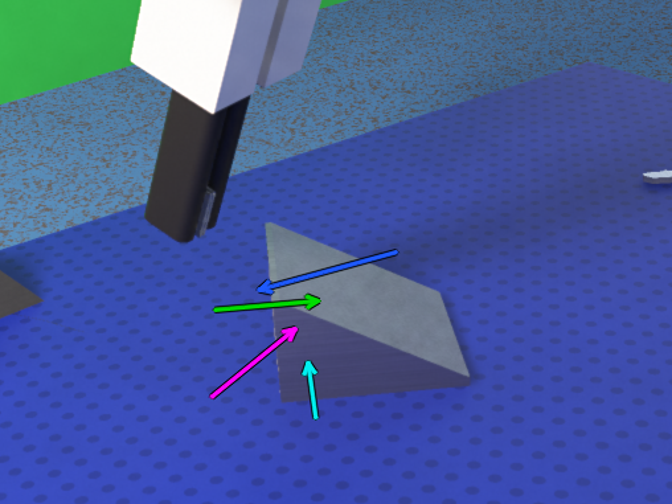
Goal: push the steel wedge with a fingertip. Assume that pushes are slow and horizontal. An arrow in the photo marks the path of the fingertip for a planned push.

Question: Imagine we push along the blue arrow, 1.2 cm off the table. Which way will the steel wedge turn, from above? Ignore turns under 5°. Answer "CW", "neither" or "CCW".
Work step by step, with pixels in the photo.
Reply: The push goes from (396, 252) to (259, 289).
In the photo, it goes mostly left.
The center of mass is at (338, 317).
The push's line passes above the center of mass.
Pushing left, above the center of mass, turns it counterclockwise.
Answer: CCW
